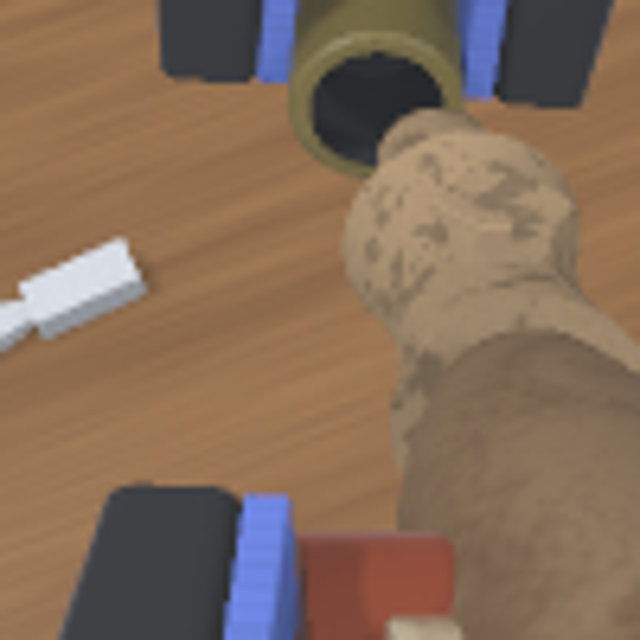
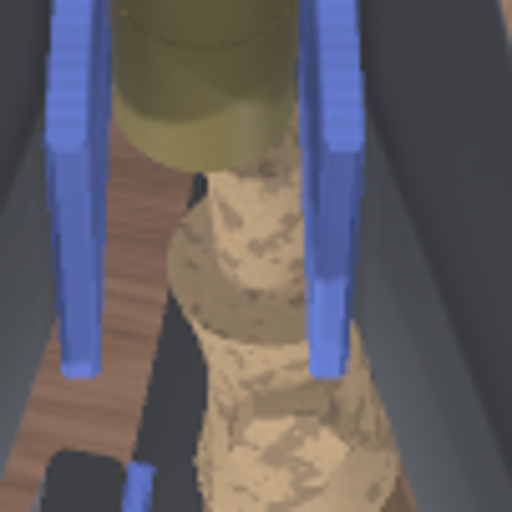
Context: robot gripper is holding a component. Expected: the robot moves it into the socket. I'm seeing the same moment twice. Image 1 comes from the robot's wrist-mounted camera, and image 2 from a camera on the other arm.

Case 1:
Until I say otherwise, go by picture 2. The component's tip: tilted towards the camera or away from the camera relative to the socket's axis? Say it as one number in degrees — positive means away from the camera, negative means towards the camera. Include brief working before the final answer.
Tip at [261, 135]
30 mm back along its center line: [295, 436]
If it were straight, that would be at [255, 383]
The difference has a component of 55.6 px towards the camera
At about 12.92 px/mm, that's 55.6 / 12.92 = 4.3 mm
Its back end leans asin(4.3 / 30) = 8° that way, so its tip points away from the camera
Answer: +8
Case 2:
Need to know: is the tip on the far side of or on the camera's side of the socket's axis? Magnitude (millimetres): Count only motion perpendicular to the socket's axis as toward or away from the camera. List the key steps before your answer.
Picture 2: tip at [261, 135], socket at [204, 98]
Picture 1: tip at [435, 159], socket at [377, 110]
Let g be the gap along the axis, d the offset away from picture 2's camera, and s the offset to the right in picture 2
s ≈ 3.7 mm
In picture 2 it looks 2.4 mm out along the axis: 0.6 g - 0.8 d + 0.02 s = 2.4
In picture 1 it looks 3.4 mm out along the axis: 0.54 g + 0.83 d + 0.1 s = 3.4
Solving: g = 4.7 mm, d = 0.6 mm
Answer: 0.6 mm to the far side
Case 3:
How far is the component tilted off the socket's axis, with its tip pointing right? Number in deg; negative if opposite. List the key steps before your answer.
Tip at [261, 135]
30 mm back along its center line: [295, 436]
If it were straight, that would be at [255, 383]
The difference has a component of 39.6 px right
At about 13.7 px/mm, that's 39.6 / 13.7 = 2.9 mm
Its back end leans asin(2.9 / 30) = 6° that way, so its tip points left
Answer: -6
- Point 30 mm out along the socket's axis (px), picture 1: [389, 394]
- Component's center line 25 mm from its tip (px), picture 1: [500, 350]
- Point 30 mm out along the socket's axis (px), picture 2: [204, 355]
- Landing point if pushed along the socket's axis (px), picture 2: [262, 91]
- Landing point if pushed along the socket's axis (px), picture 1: [432, 120]
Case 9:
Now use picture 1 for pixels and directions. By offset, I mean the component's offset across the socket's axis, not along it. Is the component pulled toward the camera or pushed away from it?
pushed
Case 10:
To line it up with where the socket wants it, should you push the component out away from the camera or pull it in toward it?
Pull in
